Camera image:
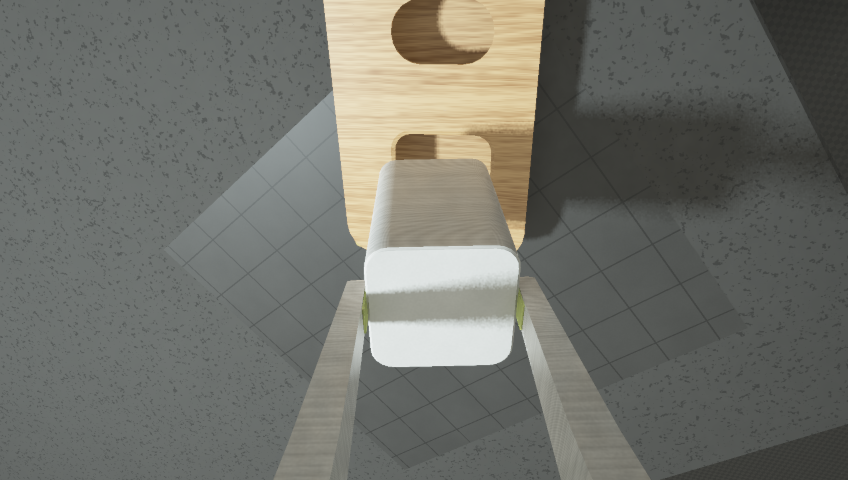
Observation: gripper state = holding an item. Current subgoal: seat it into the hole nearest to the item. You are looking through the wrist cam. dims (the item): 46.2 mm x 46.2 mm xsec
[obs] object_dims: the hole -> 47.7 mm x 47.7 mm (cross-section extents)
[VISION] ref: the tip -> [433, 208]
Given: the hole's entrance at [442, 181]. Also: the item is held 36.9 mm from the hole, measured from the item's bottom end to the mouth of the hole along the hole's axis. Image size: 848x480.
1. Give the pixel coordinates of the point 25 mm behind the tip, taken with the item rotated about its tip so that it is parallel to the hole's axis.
[424, 235]
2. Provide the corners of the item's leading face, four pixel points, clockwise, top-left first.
[380, 161], [487, 159], [482, 251], [385, 253]
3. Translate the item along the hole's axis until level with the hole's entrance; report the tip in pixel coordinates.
[444, 177]
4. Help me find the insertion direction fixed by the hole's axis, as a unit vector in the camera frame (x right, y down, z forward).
[0.17, -0.48, 0.86]
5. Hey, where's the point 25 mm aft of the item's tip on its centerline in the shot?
[436, 236]
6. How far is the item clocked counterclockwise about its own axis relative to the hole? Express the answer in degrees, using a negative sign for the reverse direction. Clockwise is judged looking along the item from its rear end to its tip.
-0.5
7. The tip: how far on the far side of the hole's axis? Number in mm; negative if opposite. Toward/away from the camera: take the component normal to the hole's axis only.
-2.3
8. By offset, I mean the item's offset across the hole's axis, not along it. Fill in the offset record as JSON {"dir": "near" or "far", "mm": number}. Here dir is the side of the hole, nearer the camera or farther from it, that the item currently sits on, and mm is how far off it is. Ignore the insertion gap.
{"dir": "near", "mm": 2.3}
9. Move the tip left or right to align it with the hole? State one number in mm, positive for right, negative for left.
-0.7
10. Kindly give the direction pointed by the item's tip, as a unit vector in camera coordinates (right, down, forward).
[-0.02, -0.49, 0.87]
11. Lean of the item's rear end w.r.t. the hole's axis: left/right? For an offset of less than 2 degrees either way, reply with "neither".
Right
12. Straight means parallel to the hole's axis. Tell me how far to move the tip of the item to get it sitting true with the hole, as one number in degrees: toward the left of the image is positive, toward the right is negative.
-10.4°
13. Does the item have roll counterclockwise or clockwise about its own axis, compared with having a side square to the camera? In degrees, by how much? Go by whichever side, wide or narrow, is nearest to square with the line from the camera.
3.9 degrees clockwise
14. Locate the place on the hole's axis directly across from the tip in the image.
[431, 212]
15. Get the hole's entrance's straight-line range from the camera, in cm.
24.9 cm
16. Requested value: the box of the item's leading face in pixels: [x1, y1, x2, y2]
[380, 159, 487, 253]
